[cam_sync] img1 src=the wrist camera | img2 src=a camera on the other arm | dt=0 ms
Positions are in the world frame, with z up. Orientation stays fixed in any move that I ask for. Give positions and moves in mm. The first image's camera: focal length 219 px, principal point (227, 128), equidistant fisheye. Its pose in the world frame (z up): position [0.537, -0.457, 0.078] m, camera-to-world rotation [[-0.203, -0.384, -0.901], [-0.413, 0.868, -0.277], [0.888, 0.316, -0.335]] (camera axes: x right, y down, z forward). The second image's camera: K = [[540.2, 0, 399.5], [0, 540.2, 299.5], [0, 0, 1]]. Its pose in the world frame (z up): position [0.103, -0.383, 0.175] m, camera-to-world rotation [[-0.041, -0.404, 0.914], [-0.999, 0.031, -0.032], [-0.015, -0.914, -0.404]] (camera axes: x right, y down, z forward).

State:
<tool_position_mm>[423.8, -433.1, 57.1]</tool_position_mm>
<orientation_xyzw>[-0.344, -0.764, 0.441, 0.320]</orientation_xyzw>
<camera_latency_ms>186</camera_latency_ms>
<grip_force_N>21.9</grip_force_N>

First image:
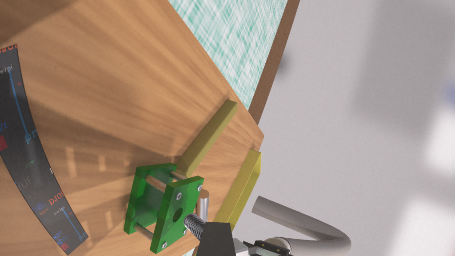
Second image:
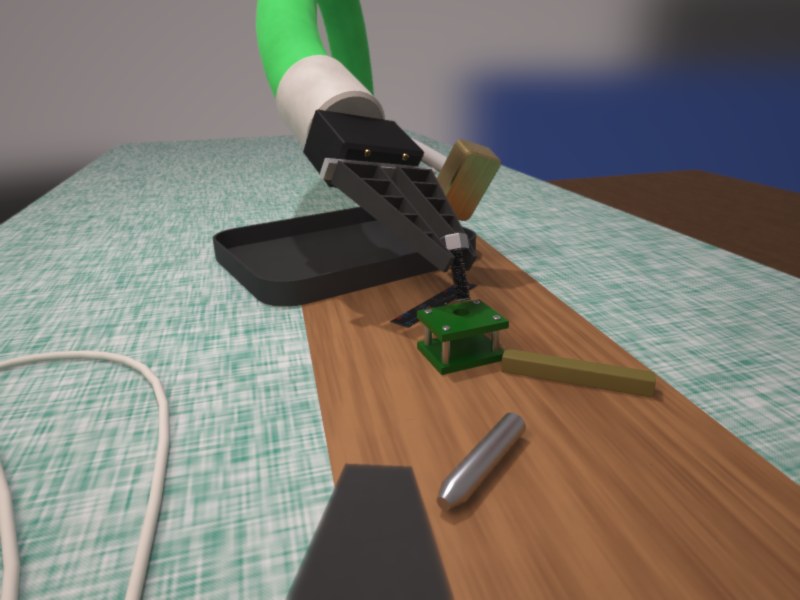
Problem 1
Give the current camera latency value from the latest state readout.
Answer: 186 ms
